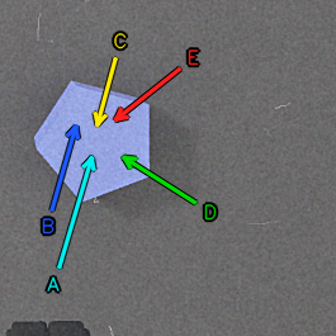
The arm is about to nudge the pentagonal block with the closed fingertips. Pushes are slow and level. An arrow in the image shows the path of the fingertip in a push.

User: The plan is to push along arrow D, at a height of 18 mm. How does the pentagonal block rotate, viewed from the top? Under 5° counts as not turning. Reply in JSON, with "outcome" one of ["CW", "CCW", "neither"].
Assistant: {"outcome": "neither"}
